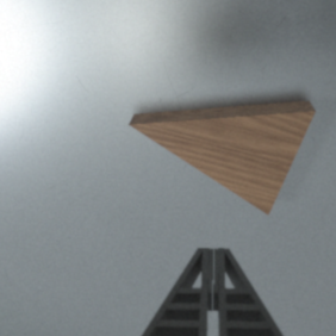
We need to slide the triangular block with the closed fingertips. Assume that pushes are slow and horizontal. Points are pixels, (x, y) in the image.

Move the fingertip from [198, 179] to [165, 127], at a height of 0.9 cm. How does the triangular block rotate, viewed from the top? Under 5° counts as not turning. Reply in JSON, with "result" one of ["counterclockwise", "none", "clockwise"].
{"result": "clockwise"}
